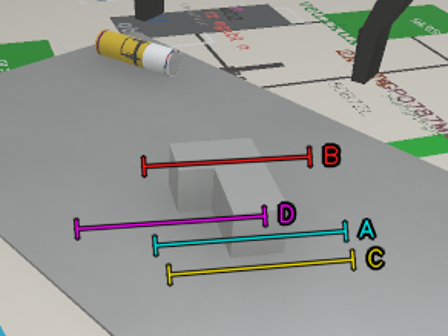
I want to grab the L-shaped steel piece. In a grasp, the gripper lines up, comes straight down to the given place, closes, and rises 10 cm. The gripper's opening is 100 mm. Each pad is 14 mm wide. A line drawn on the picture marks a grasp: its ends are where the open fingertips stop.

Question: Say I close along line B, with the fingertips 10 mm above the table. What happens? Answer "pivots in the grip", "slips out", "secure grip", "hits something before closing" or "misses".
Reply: slips out
